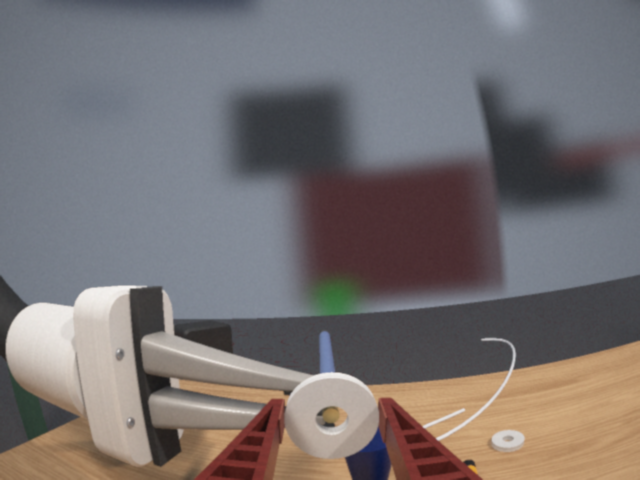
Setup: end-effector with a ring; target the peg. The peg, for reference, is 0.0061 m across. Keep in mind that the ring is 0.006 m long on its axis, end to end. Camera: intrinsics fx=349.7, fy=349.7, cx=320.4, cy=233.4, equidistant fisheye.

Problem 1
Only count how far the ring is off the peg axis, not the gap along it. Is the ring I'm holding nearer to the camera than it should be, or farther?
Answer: It's nearer than it should be.

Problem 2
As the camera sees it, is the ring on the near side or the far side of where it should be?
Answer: the near side
